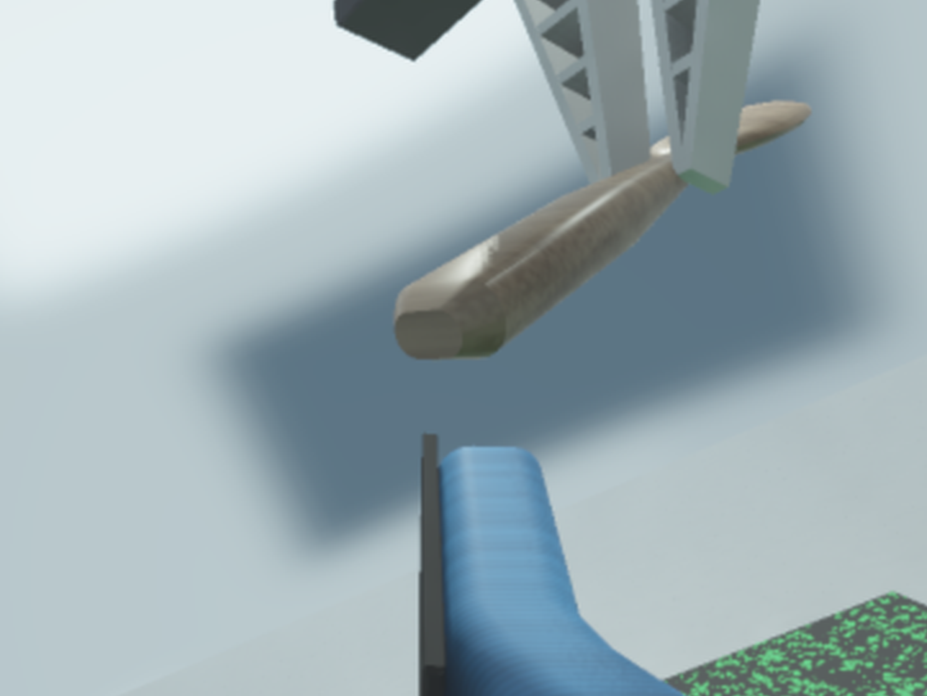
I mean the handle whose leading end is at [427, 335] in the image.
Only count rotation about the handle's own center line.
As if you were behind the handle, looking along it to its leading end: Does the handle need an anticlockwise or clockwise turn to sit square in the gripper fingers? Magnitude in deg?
clockwise, 16°

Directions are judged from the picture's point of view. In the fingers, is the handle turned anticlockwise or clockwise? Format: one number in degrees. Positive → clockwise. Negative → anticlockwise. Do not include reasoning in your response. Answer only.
+16
